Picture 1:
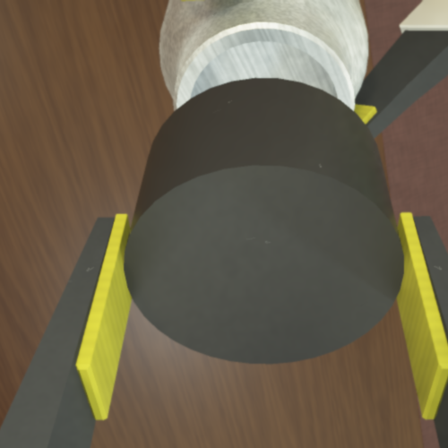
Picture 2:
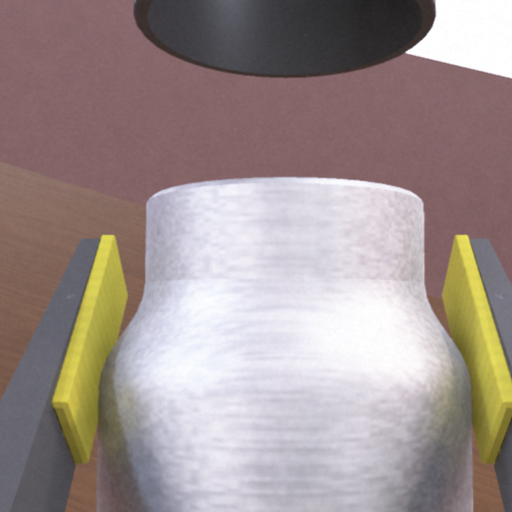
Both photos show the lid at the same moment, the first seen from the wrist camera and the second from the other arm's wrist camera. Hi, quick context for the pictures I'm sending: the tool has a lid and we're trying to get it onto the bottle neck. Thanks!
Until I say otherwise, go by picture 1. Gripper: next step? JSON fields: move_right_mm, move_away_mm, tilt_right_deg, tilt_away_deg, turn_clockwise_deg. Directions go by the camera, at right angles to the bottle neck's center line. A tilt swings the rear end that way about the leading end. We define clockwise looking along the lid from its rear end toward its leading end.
{"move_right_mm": 0.0, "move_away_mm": 0.0, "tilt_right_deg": 0, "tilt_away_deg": 0, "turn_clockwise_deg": 0}
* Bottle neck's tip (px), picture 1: [263, 112]
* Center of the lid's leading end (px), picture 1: [264, 184]
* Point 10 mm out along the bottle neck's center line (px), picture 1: [263, 136]
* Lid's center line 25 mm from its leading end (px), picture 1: [263, 277]
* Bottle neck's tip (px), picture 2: [284, 202]
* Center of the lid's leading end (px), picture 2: [285, 28]
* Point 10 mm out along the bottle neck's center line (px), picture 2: [284, 136]
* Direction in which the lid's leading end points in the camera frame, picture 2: [0.00, 1.00, -0.06]
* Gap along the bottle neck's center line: 26 mm
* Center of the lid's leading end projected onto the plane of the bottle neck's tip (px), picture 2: [285, 202]
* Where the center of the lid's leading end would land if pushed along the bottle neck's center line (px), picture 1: [264, 112]
